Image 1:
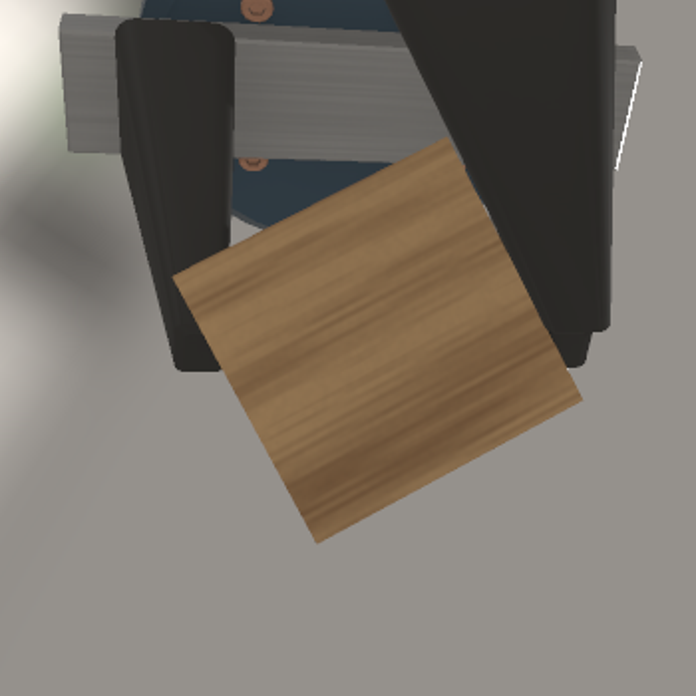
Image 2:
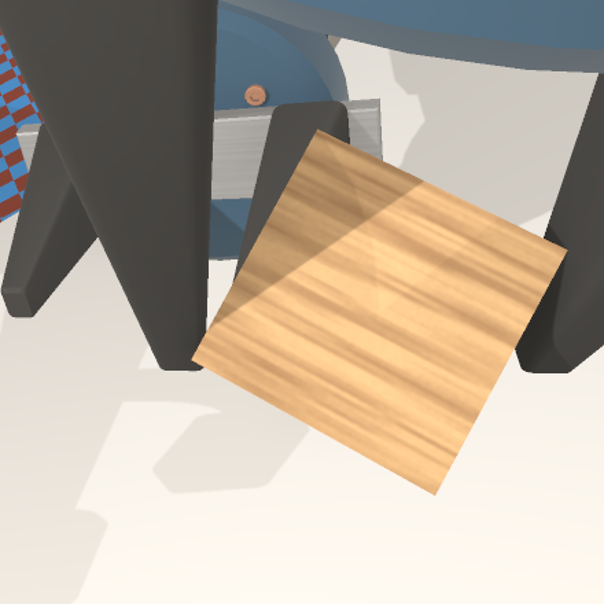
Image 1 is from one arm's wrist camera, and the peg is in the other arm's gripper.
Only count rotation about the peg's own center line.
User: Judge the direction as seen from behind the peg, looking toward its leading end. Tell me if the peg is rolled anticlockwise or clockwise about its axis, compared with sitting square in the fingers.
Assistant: Clockwise

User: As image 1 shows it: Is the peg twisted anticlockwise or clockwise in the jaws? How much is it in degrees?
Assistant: Anticlockwise, 28.7°

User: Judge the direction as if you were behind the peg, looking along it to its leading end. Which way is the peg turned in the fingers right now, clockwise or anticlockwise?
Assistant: Clockwise
